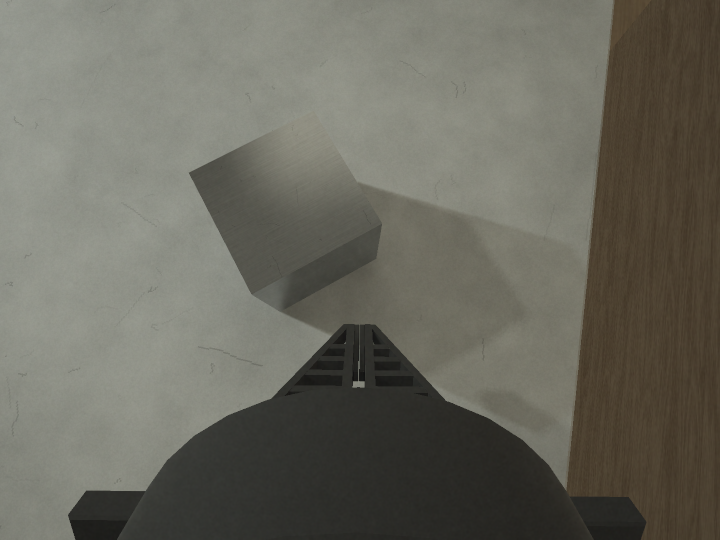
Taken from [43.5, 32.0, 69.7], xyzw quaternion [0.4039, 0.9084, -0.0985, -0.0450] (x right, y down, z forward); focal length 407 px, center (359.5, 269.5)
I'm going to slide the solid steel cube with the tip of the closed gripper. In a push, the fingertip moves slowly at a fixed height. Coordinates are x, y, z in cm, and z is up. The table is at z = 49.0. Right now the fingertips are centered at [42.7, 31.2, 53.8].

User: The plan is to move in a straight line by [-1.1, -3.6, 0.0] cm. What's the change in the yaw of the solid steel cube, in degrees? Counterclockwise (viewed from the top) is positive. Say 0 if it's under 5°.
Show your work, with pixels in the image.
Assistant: The push goes from [359, 329] to [311, 247].
In the image, it goes mostly up.
The center of mass is at [295, 221]. Projected to the push's height, it's at [287, 205].
The push's line passes through the center of mass.
Pushing up, through the center of mass, slides it with almost no turn.
Answer: 0
